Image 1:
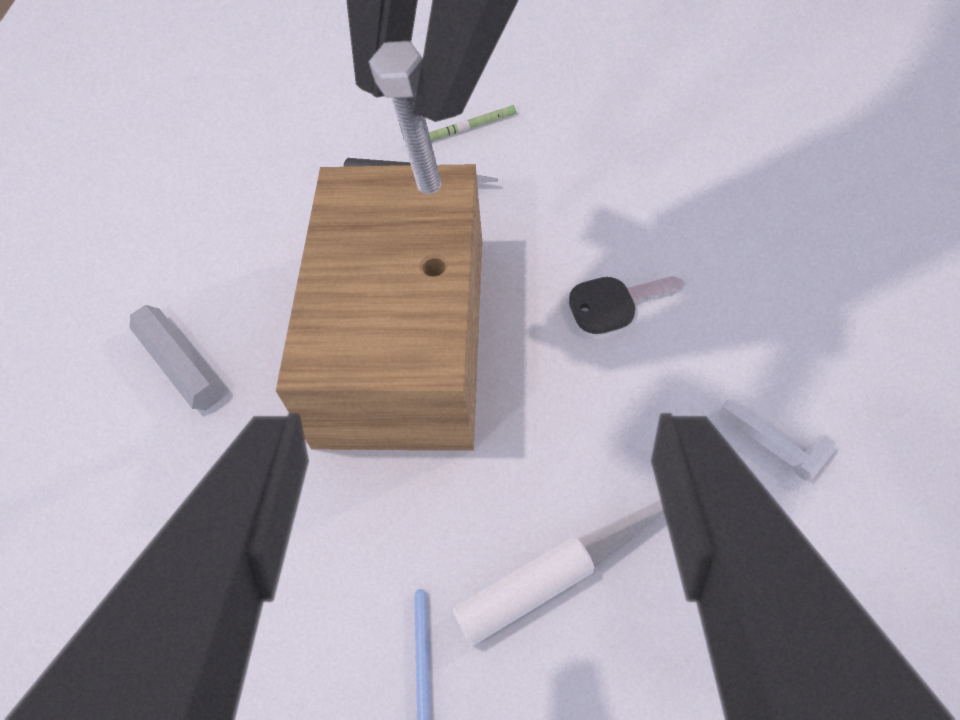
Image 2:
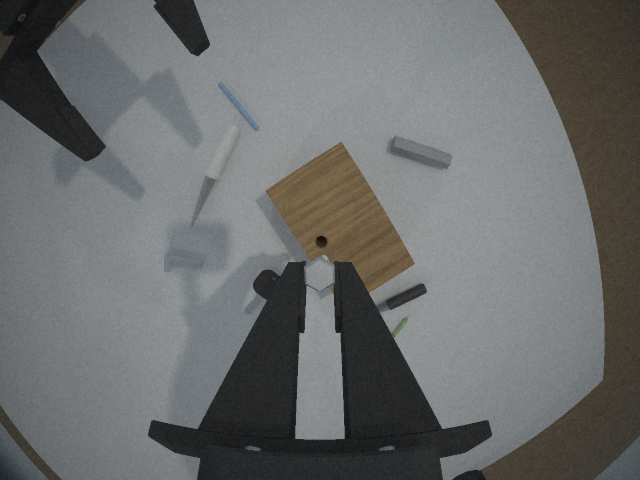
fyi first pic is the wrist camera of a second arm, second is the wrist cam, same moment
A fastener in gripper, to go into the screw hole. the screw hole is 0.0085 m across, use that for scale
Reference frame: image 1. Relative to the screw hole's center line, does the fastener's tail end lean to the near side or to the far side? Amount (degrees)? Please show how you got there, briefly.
If it were straight, the fastener would be seen about 45° from end-on
It's seen about 39° from end-on
Its tail end leans 45 - 39 = 6° to the near side, so its tip points to the far side
Answer: Near side, 6°
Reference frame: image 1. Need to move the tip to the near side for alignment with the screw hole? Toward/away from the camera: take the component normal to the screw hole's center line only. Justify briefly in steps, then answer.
Tip at [429, 185], screw hole at [433, 265]
Gap along the axis ≈ 36.3 mm
Pushed straight in, it lands at [441, 255]
Its miss has a component of 8.3 px to the far side
Scale that way ≈ 2.14 px/mm
Offset = 8.3 / 2.14 = 3.9 mm
Answer: Yes
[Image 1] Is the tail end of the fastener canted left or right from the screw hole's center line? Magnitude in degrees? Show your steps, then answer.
Tip at [429, 185]
50 mm back along its center line: [397, 67]
If it were straight, that would be at [407, 51]
The difference has a component of 12.3 px left
At about 3.74 px/mm, that's 12.3 / 3.74 = 3.3 mm
Its tail end leans asin(3.3 / 50) = 4° that way, so its tip points right
Answer: Left, 4°
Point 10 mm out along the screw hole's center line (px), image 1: [430, 247]
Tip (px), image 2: [322, 261]
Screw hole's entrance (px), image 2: [321, 242]
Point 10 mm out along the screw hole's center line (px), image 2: [321, 244]
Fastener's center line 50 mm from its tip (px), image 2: [319, 274]
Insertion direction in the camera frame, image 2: [0.00, -0.16, 0.99]
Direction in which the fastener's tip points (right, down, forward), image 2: [0.03, -0.04, 1.00]
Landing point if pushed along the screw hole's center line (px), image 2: [321, 249]
